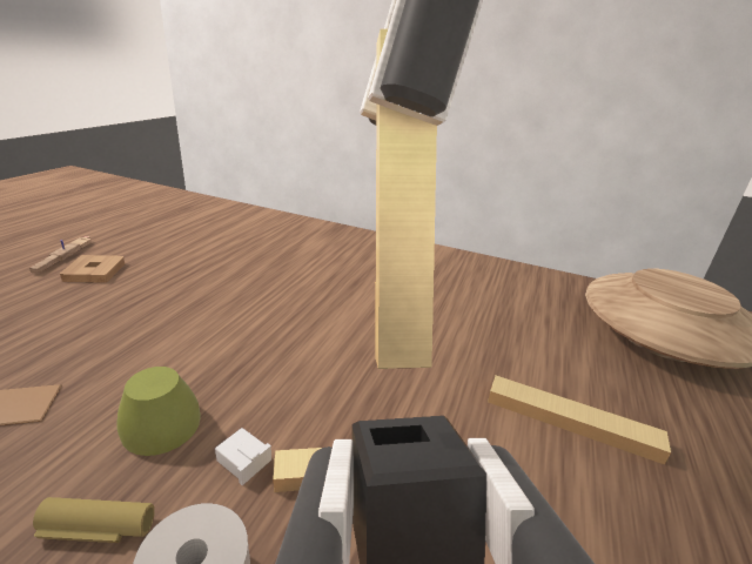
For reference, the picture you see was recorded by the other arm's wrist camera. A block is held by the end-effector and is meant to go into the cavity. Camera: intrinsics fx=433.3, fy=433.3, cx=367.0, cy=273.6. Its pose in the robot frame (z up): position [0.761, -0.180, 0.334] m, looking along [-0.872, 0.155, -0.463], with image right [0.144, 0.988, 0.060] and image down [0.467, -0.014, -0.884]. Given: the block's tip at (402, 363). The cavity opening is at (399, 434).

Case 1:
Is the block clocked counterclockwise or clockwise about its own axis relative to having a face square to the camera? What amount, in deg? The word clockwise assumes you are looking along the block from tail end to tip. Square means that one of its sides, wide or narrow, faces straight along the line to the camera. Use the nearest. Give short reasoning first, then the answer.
Across its tip, its midline runs from (376, 363) to (428, 362)
Square to the camera, that would run from (376, 362) to (428, 364)
So it's rolled about 9° counterclockwise
Answer: Counterclockwise, 9°
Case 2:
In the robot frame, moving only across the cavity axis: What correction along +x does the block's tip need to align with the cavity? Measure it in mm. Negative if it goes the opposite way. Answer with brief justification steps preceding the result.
Move right ≈ -0.6 mm, along [0.22, 0.97, 0.08]
Move to the far side ≈ 0.1 mm, along [-0.91, 0.24, -0.34]
x: -0.6 × 0.22 + 0.1 × -0.91 = -0.2 mm
Answer: -0.2
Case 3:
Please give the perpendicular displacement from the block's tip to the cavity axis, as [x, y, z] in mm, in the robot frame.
[-0.2, -0.6, -0.1]
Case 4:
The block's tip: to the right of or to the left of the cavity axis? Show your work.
Tip at (402, 363), cavity at (399, 434)
Gap along the axis ≈ 20.7 mm
Pushed straight in, it lands at (401, 435)
Its miss has a component of 2.2 px right
Scale that way ≈ 3.61 px/mm
Offset = 2.2 / 3.61 = 0.6 mm
Answer: Right
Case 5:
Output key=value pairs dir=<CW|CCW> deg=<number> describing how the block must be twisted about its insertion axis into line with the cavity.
dir=CCW deg=4
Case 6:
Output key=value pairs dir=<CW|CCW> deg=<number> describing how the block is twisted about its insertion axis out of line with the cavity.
dir=CW deg=4
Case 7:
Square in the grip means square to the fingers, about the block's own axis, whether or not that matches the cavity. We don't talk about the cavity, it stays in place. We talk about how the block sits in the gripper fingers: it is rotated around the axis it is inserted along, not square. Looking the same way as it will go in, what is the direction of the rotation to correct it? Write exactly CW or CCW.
CCW
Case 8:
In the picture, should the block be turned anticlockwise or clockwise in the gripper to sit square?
anticlockwise
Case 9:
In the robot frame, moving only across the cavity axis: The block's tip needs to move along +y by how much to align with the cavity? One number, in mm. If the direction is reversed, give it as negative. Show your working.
Move right ≈ -0.6 mm, along [0.22, 0.97, 0.08]
Move to the far side ≈ 0.1 mm, along [-0.91, 0.24, -0.34]
y: -0.6 × 0.97 + 0.1 × 0.24 = -0.6 mm
Answer: -0.6
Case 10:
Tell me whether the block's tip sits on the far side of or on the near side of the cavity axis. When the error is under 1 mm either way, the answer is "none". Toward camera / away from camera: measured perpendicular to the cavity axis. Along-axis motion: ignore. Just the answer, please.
none
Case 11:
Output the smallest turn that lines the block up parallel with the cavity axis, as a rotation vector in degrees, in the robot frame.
[0, 0, 0]
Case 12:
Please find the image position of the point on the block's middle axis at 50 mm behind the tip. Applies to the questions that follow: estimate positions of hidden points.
(405, 175)
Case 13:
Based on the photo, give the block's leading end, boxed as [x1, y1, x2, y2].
[375, 357, 431, 369]
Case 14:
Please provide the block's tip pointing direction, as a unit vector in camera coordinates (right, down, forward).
[0.00, 0.99, 0.13]
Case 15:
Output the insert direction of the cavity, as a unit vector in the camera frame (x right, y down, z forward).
[-0.01, 0.99, 0.13]
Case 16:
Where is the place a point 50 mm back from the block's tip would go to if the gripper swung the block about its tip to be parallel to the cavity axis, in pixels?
(406, 175)
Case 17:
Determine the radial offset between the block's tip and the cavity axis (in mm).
0.6 mm
